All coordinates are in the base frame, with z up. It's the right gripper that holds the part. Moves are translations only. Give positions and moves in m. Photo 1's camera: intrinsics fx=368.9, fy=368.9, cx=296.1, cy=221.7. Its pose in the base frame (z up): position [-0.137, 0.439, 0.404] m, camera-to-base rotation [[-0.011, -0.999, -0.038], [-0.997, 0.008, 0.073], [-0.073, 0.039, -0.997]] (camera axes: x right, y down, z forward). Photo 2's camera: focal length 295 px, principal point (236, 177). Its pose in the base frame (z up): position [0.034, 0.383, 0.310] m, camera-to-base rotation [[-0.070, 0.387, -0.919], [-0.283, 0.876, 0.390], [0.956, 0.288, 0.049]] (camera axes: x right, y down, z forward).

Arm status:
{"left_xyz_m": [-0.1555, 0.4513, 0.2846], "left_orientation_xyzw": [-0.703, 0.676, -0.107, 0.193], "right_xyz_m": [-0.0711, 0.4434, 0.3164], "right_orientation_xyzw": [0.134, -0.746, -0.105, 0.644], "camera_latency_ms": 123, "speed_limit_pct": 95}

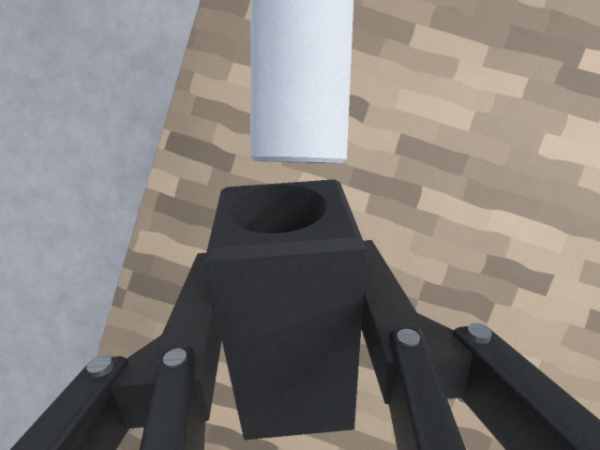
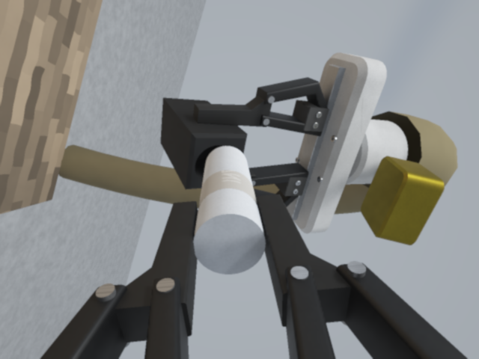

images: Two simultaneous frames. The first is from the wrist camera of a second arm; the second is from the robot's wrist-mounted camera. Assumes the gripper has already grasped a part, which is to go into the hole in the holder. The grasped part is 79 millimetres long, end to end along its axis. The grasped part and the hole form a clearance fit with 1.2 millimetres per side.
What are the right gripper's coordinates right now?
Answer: [-0.0711, 0.4434, 0.3164]
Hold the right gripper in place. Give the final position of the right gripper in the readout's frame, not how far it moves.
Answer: [-0.0711, 0.4434, 0.3164]
